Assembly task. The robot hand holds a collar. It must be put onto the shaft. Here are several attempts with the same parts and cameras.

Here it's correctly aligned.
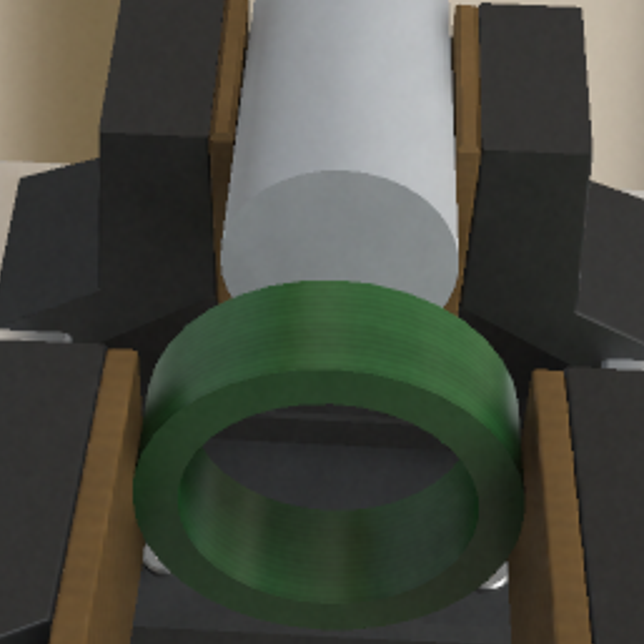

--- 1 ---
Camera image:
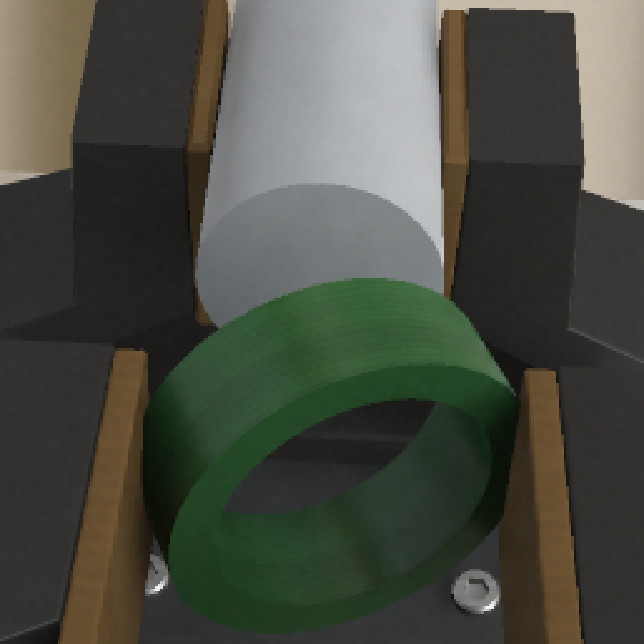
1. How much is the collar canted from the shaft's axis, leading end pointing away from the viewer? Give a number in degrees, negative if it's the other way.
-1.5

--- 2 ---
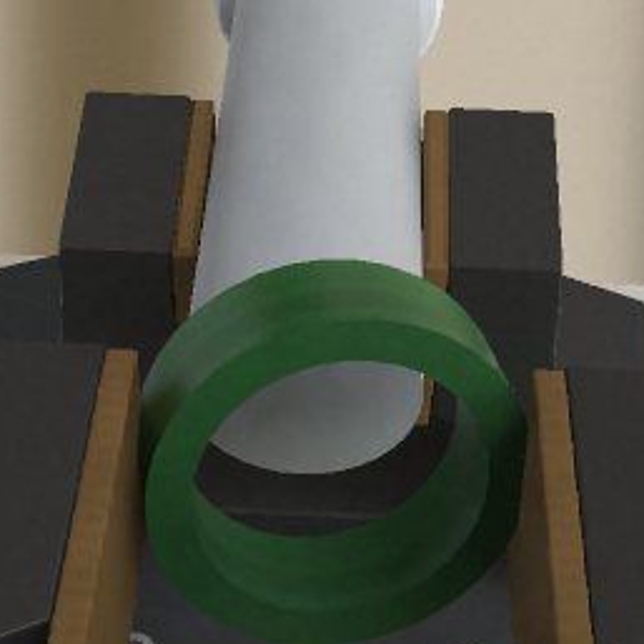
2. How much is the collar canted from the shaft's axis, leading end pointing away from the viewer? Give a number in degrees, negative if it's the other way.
+13.8

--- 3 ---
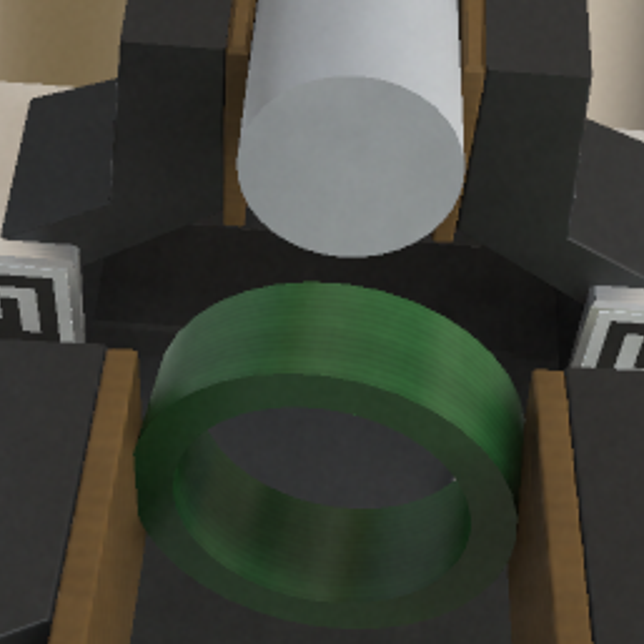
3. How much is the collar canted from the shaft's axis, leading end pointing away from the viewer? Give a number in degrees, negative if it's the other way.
-1.7

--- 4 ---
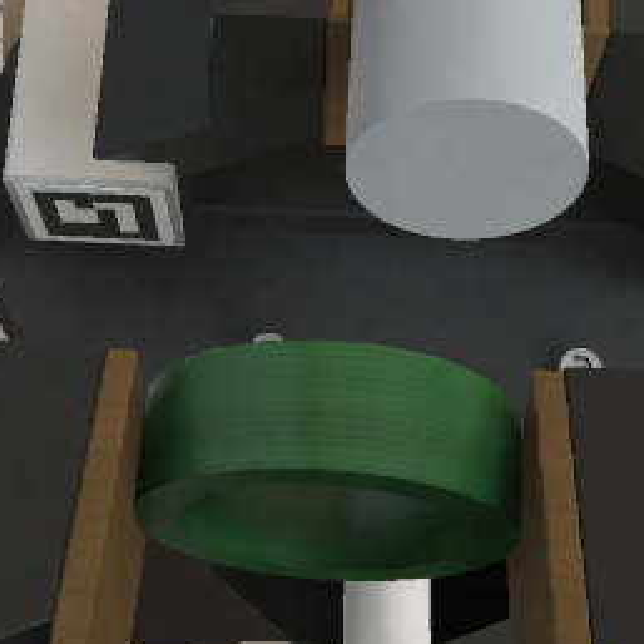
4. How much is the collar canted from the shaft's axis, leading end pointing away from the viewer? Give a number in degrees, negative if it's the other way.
-6.4

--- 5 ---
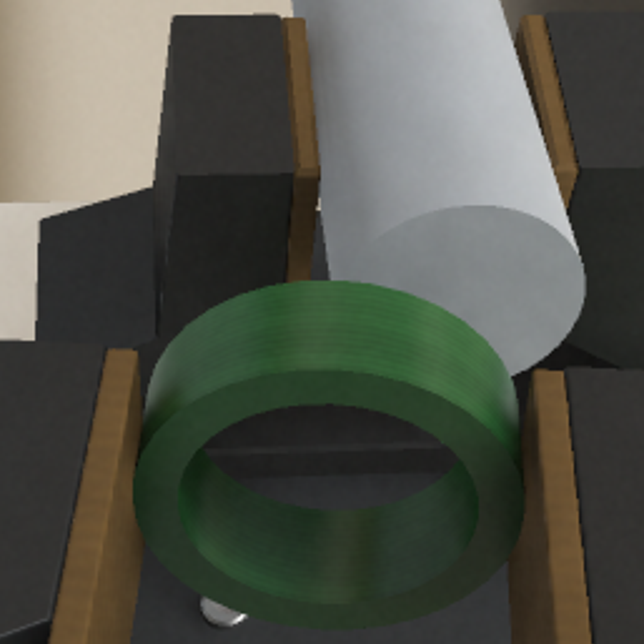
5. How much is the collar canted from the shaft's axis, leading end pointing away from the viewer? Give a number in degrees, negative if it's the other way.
+2.0

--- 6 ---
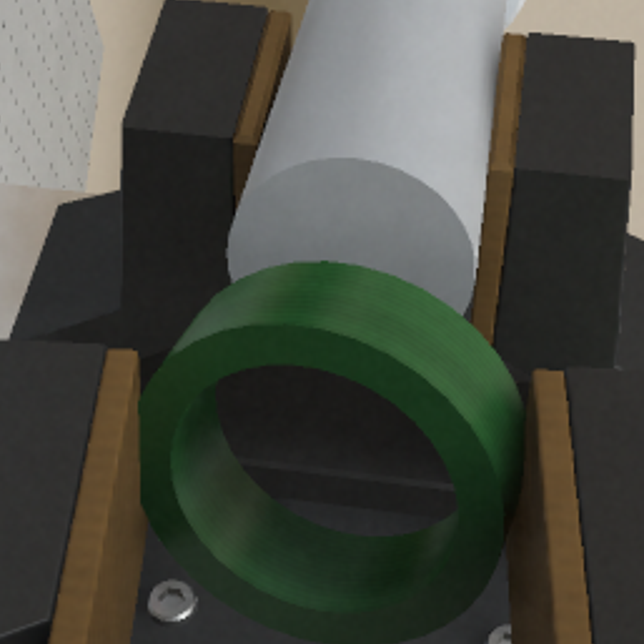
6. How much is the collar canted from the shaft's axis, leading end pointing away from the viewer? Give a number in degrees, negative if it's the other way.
+2.6

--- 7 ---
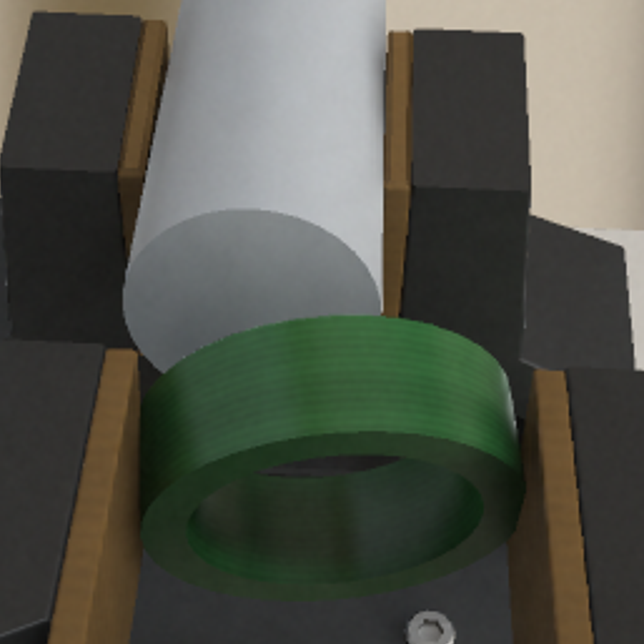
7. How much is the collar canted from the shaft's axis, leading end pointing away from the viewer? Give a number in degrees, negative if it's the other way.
-15.9
